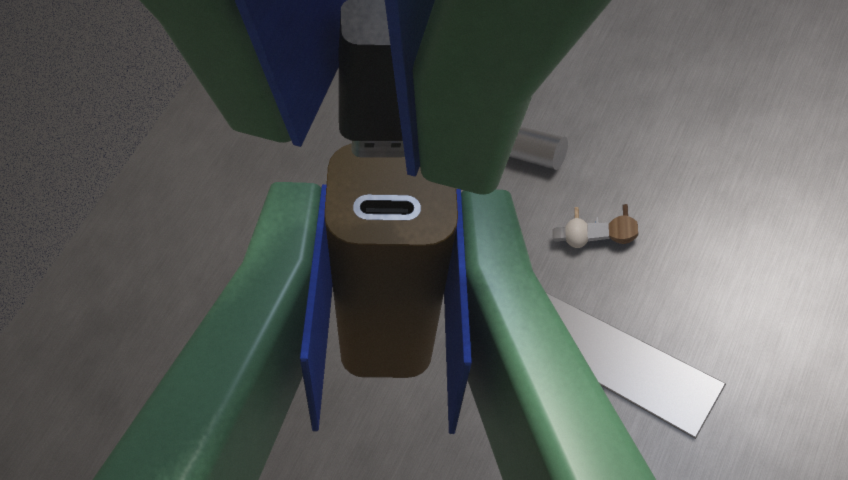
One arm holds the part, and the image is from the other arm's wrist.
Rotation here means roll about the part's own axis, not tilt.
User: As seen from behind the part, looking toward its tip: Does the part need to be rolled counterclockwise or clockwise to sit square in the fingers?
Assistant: clockwise

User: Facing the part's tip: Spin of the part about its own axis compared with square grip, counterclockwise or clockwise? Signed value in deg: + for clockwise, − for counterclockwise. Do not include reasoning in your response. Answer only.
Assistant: 23.0

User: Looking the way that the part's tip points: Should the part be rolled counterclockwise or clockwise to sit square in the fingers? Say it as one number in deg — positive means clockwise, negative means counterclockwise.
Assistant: 23.0
